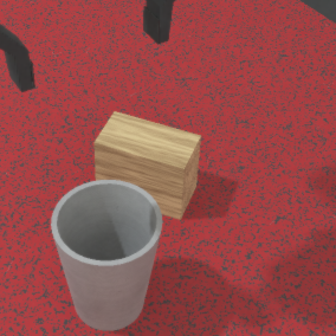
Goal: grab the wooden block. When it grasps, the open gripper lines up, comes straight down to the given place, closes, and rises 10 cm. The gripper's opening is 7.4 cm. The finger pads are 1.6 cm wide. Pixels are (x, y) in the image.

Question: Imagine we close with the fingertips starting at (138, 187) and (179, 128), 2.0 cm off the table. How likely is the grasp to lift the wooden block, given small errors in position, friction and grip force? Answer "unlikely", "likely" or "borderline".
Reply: unlikely
